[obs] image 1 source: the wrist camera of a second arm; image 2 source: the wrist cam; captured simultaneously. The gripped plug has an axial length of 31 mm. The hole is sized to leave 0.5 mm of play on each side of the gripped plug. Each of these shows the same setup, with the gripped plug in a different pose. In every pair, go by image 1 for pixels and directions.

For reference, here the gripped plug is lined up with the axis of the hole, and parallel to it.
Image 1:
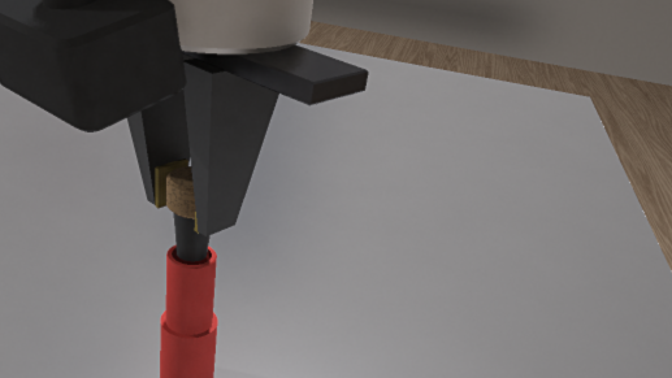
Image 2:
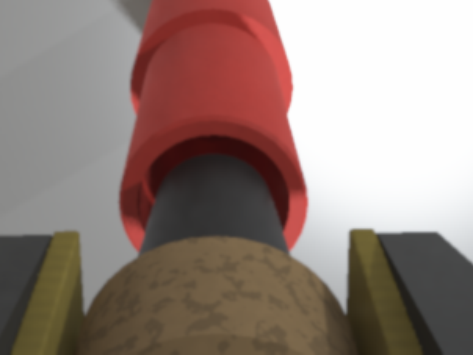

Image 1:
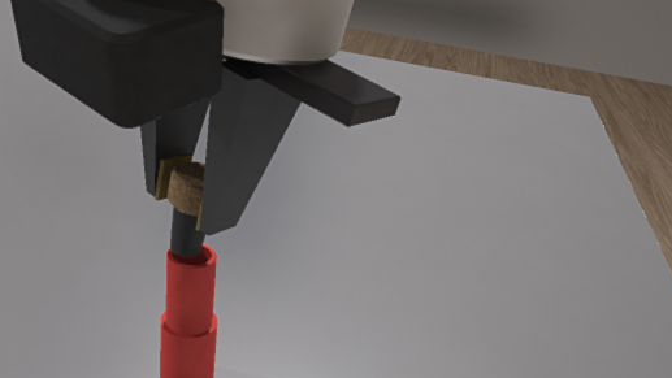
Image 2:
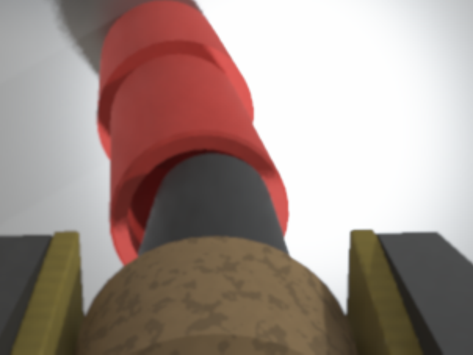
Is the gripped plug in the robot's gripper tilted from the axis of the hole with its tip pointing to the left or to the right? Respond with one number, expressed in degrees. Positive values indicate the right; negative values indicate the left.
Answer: -8
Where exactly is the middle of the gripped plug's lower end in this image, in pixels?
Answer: (185, 248)
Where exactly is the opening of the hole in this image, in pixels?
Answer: (191, 254)

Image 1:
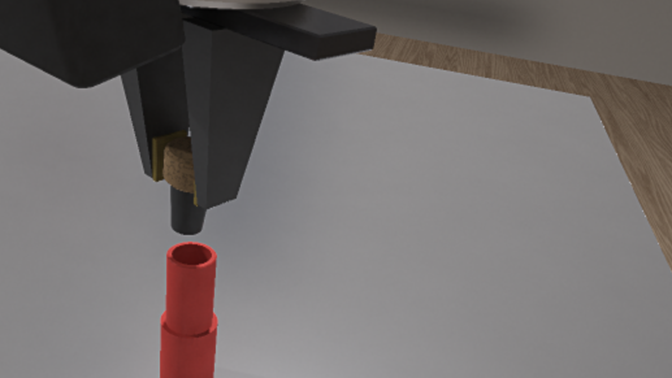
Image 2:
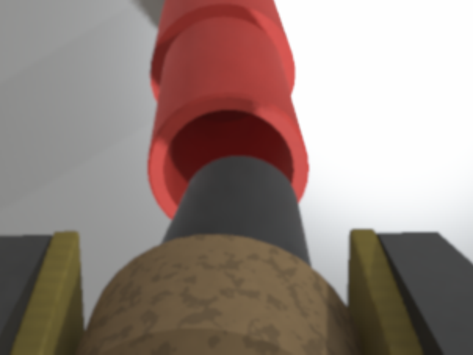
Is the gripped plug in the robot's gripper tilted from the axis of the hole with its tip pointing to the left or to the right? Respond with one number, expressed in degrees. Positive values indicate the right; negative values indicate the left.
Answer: -3
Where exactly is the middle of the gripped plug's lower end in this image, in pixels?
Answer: (186, 226)
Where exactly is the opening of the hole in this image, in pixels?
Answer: (191, 254)
